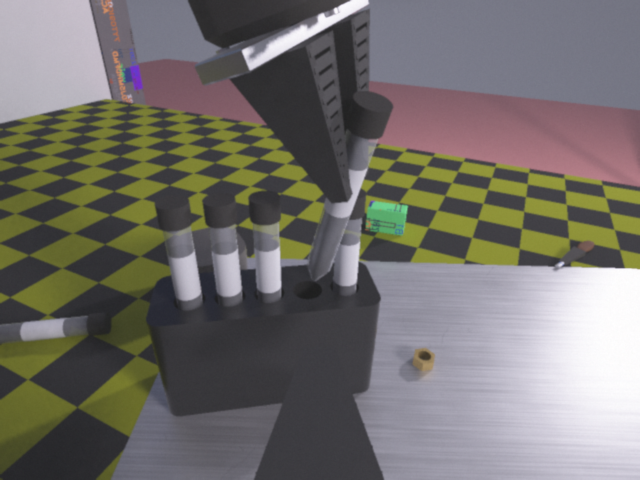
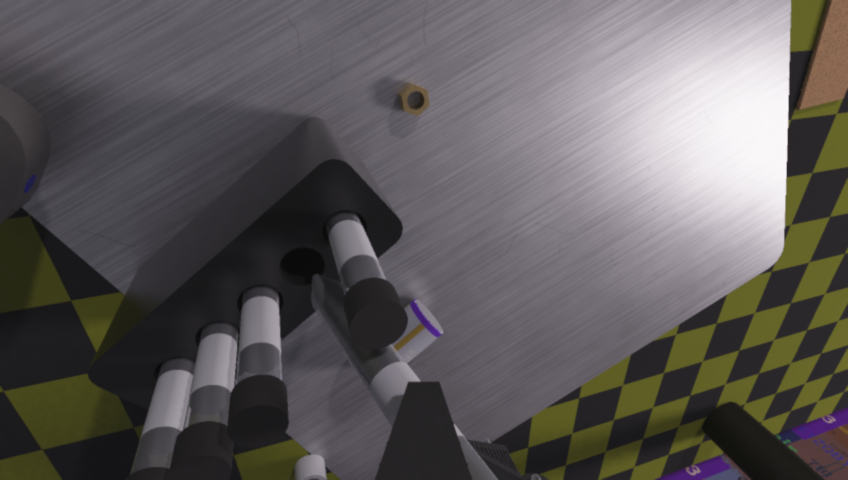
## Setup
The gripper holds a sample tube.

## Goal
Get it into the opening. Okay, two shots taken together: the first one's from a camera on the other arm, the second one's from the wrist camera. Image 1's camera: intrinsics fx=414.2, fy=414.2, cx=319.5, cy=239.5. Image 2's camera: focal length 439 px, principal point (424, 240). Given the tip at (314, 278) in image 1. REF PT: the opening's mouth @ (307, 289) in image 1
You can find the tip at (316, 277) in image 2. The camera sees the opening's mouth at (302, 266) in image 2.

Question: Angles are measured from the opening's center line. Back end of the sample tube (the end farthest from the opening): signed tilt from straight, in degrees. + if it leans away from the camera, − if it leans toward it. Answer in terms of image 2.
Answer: 8°

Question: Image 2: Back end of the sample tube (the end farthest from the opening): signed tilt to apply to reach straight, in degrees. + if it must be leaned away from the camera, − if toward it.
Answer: -8°

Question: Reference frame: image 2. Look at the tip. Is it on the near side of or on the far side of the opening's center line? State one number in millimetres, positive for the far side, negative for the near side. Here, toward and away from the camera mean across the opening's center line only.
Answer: 0.1

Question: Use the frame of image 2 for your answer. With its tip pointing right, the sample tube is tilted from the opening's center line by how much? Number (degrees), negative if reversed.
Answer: -16

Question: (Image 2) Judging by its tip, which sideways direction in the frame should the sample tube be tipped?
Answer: Right
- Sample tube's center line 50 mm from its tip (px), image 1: (337, 208)
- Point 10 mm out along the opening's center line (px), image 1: (307, 274)
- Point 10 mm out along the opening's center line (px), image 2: (304, 281)
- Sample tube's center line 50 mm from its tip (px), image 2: (389, 378)
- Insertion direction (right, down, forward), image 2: [-0.30, -0.44, 0.84]
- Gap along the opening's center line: 9.0 mm
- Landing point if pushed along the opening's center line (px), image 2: (313, 265)
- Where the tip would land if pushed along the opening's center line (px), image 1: (314, 292)
